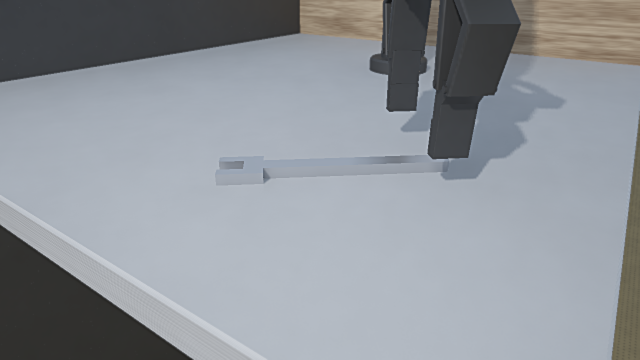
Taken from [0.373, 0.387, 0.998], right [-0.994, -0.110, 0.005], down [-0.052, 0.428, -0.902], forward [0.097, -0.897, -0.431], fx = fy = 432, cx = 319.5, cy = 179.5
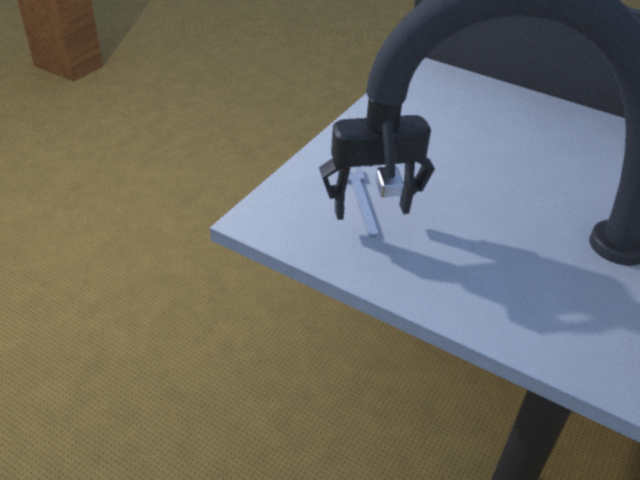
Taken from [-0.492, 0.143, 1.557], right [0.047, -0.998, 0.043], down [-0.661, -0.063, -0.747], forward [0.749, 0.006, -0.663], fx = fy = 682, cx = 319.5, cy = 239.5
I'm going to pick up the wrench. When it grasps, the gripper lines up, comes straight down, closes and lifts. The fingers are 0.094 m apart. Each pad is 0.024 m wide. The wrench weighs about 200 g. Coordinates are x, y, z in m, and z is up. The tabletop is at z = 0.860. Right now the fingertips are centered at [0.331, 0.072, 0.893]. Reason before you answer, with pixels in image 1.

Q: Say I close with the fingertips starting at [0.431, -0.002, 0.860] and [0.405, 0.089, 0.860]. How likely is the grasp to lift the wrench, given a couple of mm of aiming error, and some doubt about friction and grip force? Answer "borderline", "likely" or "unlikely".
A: Open fingertips: [303, 132] and [320, 172]
Their height above the table: 0.000 m
Way in: a finger hits the wrench at [305, 164].
Answer: unlikely
